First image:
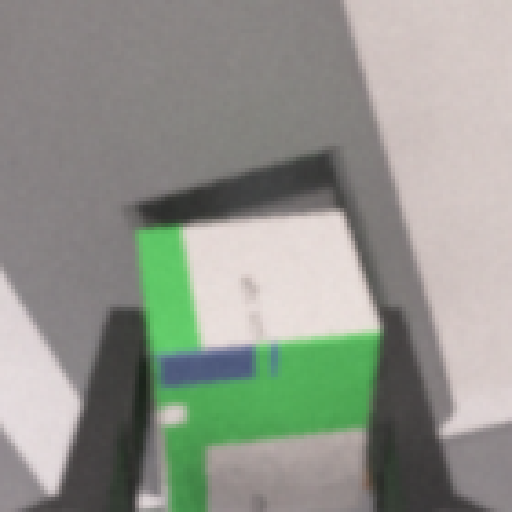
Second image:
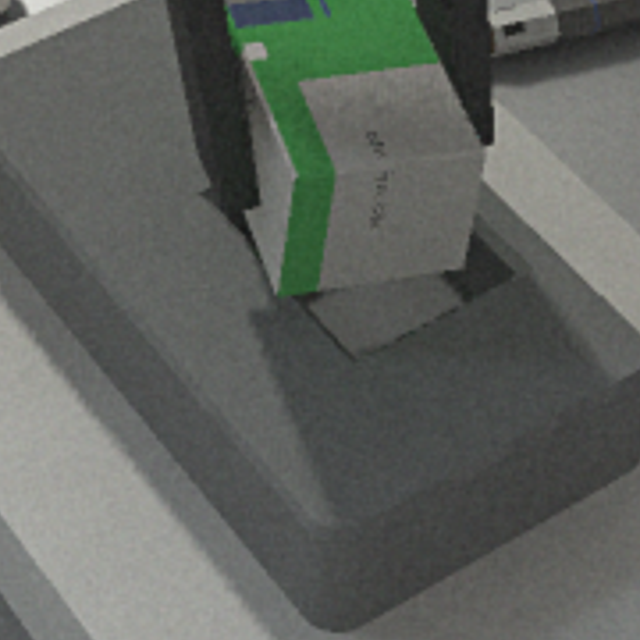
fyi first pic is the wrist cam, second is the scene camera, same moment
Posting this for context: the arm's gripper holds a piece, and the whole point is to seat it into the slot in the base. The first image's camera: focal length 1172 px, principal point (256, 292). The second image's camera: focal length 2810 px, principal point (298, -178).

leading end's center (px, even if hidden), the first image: (240, 313)
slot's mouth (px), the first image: (268, 279)
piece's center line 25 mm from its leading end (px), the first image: (263, 423)
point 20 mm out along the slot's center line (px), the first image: (276, 358)
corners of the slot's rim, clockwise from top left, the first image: (134, 213), (330, 157), (388, 338), (216, 382)
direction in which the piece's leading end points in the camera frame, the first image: [-0.16, -0.68, 0.72]
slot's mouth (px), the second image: (363, 230)
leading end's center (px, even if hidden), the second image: (332, 195)
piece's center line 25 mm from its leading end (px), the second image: (348, 90)
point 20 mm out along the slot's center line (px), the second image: (365, 148)
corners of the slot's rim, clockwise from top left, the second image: (213, 195), (370, 120), (518, 266), (356, 351)
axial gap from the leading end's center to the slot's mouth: 10 mm
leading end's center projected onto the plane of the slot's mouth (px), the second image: (331, 234)
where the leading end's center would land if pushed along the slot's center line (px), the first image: (237, 277)

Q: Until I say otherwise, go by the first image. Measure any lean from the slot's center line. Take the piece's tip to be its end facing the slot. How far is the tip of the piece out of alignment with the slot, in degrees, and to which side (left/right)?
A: 5 degrees, left

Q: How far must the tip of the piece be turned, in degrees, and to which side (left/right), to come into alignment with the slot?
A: 5 degrees, right

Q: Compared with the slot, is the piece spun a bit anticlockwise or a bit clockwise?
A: clockwise

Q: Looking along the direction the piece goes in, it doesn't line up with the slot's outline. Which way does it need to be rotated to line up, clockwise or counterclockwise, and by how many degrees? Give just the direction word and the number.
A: counterclockwise 17

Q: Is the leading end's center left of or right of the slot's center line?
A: left

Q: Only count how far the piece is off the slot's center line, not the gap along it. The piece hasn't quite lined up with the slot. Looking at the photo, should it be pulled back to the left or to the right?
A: It should be pulled back to the right.

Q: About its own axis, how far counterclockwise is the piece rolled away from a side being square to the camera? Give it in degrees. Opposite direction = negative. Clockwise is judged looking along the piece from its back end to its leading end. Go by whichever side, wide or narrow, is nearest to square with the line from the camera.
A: -8

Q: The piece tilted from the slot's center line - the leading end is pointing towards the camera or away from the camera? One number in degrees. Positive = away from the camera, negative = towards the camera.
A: -2

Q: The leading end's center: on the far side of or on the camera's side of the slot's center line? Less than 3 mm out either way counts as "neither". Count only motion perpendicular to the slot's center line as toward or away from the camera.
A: neither
